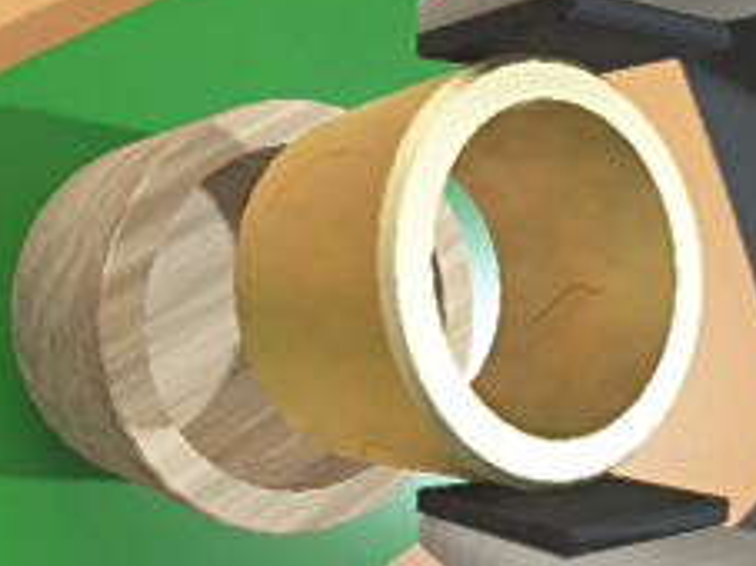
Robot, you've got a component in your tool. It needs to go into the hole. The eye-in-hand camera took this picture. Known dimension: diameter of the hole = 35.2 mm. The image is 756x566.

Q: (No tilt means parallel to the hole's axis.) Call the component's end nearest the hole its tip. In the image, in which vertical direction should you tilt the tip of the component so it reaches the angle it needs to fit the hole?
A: Up
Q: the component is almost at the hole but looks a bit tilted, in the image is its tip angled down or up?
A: its tip is angled down.
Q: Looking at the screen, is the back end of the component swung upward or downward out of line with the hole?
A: upward
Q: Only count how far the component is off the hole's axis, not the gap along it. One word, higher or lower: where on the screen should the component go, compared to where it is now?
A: lower
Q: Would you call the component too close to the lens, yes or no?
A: Yes
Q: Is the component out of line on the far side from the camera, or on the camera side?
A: On the camera side, 1.8 mm.
